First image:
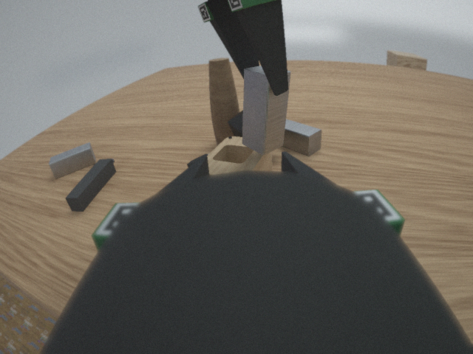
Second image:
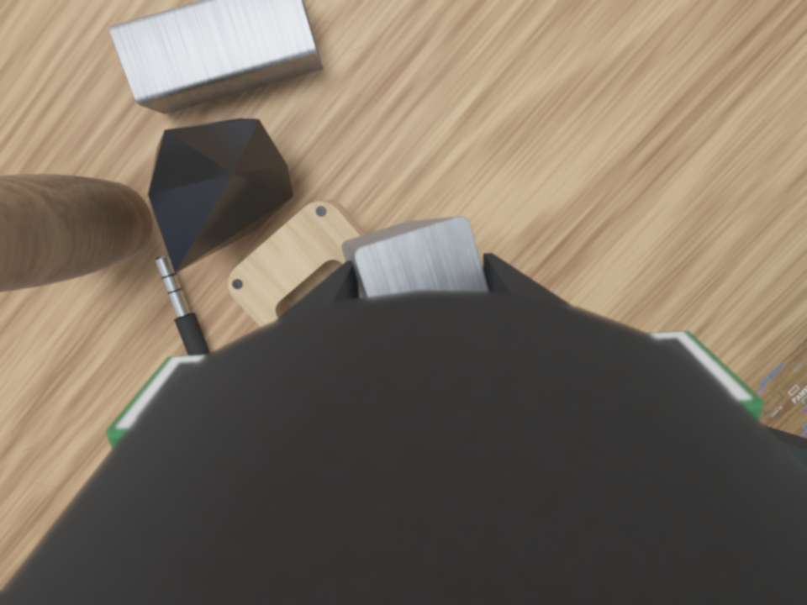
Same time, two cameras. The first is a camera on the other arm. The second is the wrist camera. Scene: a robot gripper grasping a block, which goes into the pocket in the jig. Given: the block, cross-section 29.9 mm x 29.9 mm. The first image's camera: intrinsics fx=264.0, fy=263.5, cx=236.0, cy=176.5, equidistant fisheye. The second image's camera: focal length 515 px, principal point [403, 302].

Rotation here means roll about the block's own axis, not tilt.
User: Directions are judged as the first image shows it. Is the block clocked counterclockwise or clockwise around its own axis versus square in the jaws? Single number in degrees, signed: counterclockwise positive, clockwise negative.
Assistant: 14
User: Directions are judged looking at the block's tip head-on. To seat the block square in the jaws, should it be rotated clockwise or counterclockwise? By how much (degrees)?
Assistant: Counterclockwise, 14 degrees
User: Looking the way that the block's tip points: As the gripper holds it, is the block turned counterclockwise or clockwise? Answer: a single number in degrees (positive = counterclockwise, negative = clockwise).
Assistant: 14
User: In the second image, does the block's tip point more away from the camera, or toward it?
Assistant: Away
